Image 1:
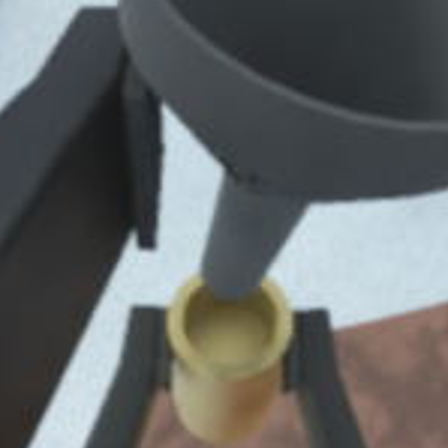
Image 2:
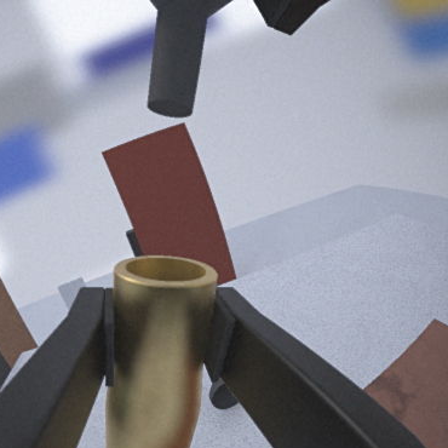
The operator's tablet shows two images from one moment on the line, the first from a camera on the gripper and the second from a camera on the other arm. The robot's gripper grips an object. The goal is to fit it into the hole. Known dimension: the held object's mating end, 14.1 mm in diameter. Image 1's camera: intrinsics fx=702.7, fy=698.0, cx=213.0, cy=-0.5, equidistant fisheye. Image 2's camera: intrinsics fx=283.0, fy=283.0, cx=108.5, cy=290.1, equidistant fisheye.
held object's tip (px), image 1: (230, 271)
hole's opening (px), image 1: (230, 319)
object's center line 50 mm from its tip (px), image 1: (306, 92)
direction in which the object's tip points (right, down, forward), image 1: [-0.17, 0.74, 0.65]
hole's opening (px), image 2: (165, 268)
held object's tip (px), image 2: (169, 109)
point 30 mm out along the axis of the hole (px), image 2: (169, 157)
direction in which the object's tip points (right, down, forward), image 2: [-0.16, 0.95, 0.27]
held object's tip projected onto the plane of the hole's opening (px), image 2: (165, 272)
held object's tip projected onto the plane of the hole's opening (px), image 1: (226, 334)
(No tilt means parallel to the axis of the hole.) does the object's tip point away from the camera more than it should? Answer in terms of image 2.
no
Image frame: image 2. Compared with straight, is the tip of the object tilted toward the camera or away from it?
The tip is tilted 7° toward the camera.
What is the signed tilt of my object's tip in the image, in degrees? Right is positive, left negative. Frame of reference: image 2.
-8°
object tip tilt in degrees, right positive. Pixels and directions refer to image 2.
-8
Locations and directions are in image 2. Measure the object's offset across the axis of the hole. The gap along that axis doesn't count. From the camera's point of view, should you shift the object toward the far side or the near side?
The far side
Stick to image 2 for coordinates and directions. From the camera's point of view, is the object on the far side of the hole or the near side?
The near side
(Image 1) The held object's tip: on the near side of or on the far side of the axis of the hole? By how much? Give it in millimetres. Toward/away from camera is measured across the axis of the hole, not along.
near side, 4 mm
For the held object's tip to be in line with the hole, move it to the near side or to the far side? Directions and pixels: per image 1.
far side
